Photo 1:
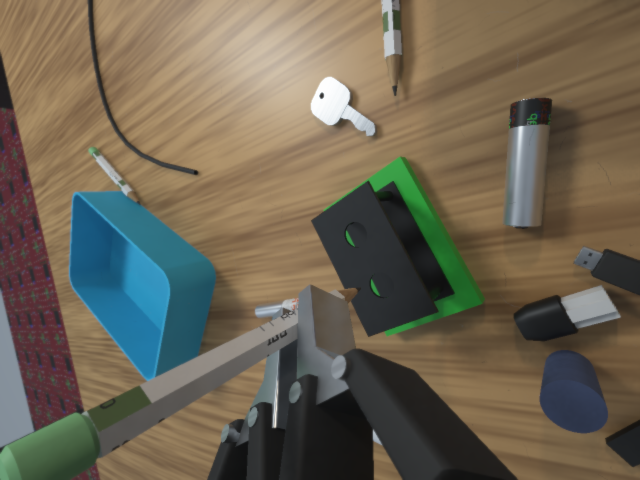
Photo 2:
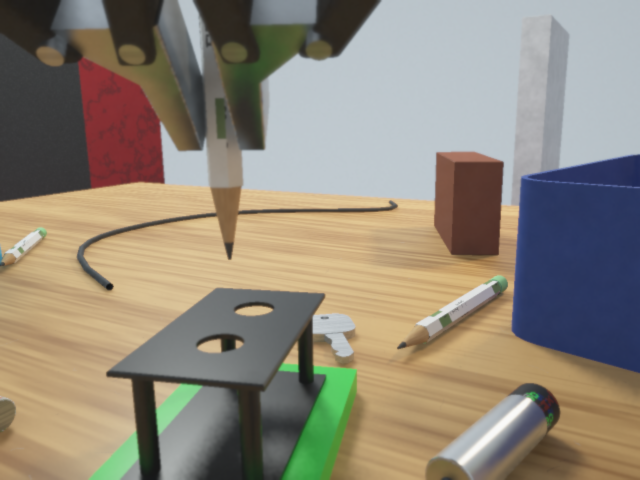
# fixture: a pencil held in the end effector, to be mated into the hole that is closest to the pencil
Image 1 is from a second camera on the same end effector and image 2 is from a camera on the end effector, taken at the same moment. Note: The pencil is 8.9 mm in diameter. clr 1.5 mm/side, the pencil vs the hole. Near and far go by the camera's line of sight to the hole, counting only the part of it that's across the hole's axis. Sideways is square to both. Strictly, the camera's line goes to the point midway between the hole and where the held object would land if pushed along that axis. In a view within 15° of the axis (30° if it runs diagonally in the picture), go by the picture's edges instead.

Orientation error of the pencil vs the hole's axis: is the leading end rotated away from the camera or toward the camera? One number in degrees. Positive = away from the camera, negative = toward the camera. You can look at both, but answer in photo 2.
0

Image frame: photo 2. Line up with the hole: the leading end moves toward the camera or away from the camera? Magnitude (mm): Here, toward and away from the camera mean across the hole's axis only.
Toward, 2.4 mm

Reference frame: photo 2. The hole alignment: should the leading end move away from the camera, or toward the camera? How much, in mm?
Toward, 2.4 mm

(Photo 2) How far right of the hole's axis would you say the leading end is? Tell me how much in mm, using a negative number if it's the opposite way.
3.4

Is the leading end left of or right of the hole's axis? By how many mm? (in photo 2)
Right, 3.4 mm

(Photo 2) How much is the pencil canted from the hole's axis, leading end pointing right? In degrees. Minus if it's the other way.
0
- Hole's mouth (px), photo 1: [381, 285]
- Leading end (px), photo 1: [360, 288]
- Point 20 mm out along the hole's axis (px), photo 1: [360, 297]
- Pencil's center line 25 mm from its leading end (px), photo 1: [325, 307]
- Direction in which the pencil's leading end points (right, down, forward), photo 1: [0.57, -0.14, 0.81]
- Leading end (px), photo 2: [229, 259]
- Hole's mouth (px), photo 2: [220, 342]
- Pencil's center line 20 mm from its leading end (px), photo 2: [225, 178]
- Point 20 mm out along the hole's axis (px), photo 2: [215, 265]
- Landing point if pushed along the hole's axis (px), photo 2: [233, 337]
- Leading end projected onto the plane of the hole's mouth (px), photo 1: [381, 276]

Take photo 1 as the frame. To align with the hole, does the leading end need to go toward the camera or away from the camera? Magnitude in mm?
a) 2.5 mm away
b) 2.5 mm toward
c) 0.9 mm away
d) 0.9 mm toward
a

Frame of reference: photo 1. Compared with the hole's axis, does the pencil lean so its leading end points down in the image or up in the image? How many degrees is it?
0°
